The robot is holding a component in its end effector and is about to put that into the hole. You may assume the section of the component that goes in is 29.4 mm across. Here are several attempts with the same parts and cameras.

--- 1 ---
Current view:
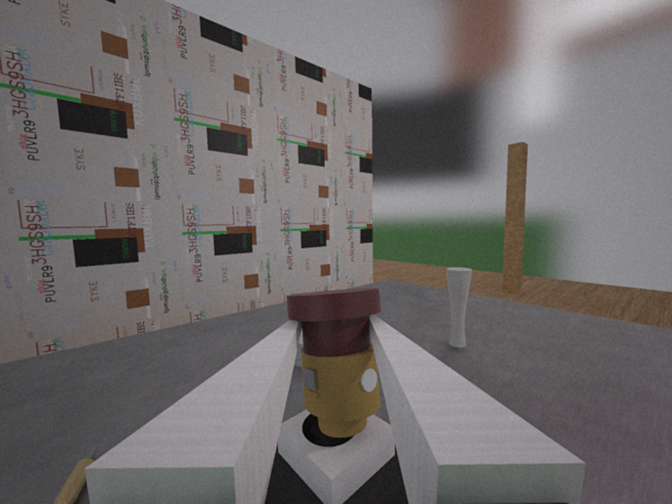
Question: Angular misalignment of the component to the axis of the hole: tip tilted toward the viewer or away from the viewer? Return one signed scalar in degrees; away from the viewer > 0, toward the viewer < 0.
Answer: -11.6
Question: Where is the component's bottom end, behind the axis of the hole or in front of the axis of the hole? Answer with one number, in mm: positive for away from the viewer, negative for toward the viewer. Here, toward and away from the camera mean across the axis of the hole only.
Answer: -6
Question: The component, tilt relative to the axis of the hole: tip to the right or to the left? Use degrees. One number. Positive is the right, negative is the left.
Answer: 3.3
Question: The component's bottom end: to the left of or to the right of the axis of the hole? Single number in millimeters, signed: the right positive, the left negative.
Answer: 8

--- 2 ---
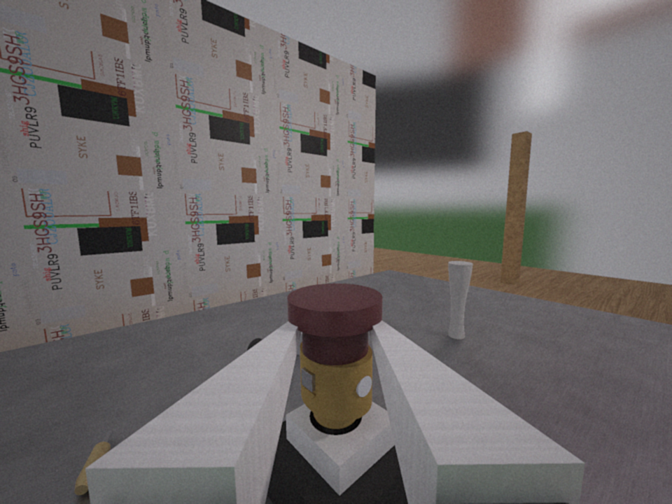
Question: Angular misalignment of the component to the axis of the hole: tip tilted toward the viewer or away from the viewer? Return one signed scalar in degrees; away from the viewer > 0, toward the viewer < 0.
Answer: 0.0
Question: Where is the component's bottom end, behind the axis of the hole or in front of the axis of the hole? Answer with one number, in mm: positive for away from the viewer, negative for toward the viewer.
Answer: 0
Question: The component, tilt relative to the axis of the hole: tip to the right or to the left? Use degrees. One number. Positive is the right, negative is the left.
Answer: 0.0
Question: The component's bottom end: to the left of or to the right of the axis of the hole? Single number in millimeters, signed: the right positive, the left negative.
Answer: 0

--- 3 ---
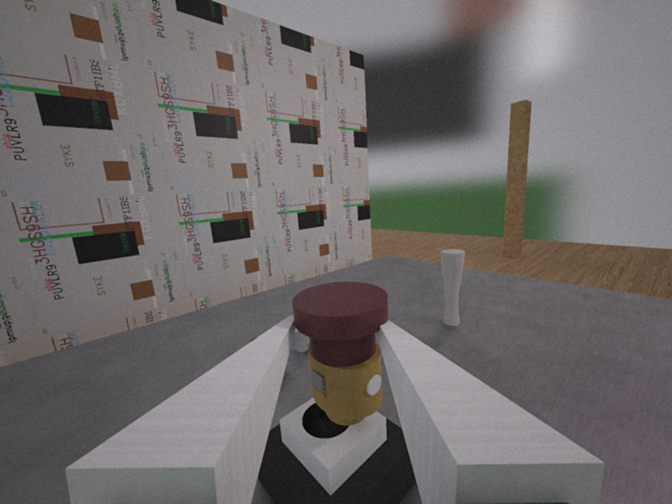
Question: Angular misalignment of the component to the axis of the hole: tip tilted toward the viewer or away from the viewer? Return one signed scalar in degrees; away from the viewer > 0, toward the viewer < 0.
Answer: 0.0
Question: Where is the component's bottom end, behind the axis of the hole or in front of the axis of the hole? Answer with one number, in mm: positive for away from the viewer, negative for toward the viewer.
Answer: -4
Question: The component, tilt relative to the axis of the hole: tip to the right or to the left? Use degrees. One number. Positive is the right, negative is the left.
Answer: 0.0
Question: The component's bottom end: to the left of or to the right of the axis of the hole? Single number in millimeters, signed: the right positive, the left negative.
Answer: 14

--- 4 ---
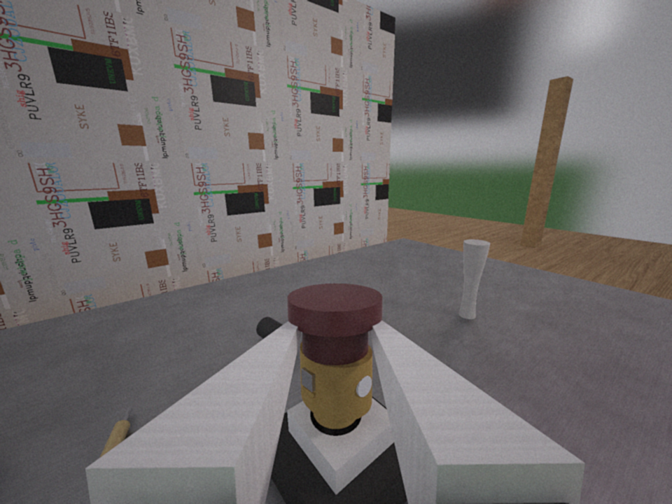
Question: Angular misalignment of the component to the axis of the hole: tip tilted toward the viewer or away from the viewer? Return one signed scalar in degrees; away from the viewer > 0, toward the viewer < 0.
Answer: -8.3
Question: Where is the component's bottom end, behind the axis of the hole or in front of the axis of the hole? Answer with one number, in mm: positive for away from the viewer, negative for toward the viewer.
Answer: -2
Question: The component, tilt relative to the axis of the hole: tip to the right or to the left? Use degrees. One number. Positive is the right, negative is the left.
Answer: -0.5
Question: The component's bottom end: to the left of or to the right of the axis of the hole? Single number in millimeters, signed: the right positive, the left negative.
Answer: 0

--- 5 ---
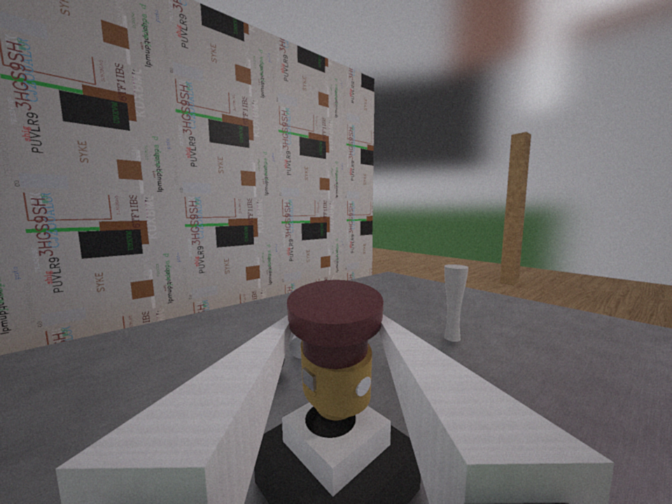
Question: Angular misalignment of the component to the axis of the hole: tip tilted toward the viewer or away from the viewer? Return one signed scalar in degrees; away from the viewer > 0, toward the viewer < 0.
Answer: 9.1
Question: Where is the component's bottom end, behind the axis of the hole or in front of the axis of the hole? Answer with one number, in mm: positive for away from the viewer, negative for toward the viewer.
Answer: 5
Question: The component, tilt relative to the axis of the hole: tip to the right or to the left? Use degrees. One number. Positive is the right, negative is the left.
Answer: 0.2
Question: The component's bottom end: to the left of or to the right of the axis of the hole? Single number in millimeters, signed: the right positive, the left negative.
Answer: 4

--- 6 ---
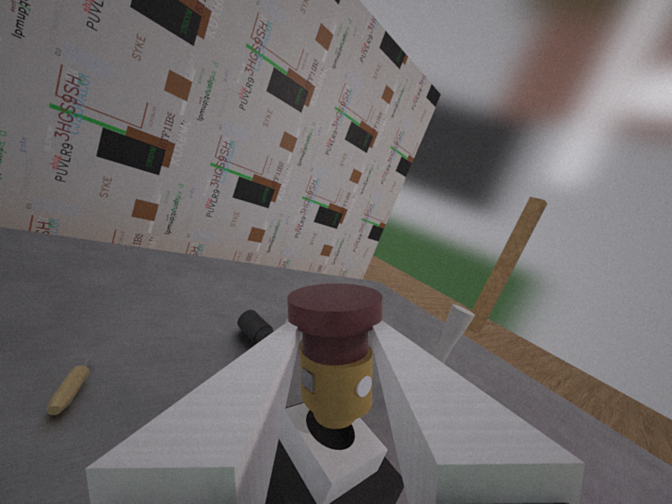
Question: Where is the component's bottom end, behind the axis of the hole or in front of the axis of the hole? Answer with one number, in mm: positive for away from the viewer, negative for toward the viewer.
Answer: 1
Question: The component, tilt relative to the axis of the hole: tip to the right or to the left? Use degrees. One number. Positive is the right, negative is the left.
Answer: 21.5
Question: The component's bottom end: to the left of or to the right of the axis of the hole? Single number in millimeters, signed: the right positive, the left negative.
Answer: -1

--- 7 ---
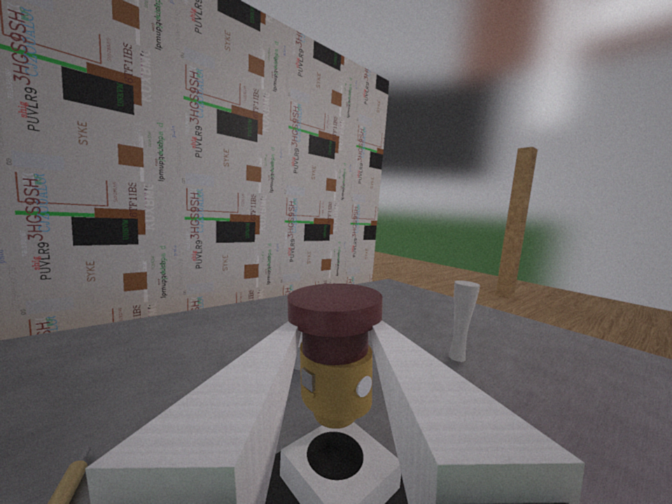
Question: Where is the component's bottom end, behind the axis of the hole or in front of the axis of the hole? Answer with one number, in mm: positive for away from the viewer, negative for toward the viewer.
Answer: 17
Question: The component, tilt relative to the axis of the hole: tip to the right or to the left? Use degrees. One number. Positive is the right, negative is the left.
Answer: 4.2
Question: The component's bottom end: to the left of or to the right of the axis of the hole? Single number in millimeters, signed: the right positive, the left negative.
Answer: -2

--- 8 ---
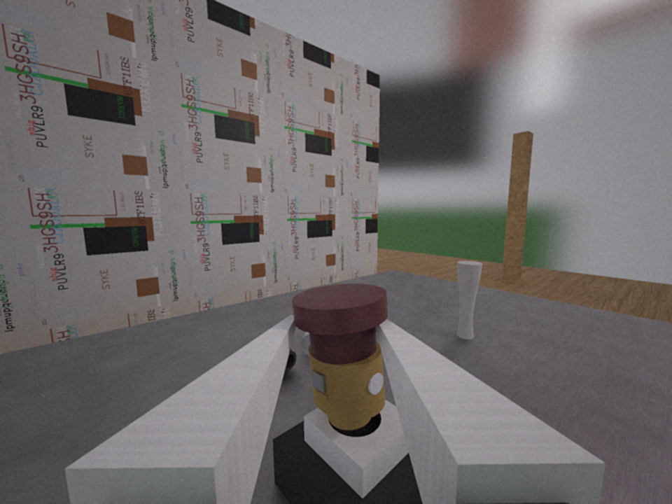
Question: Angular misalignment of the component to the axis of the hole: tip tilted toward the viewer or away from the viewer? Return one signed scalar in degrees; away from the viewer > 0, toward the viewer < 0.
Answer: -1.7
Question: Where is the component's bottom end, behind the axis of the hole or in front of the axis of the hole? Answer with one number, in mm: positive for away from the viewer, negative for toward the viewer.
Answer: 0
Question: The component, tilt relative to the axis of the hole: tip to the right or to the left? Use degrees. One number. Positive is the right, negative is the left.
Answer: 4.9
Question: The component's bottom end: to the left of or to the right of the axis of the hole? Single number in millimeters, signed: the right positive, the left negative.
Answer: -3
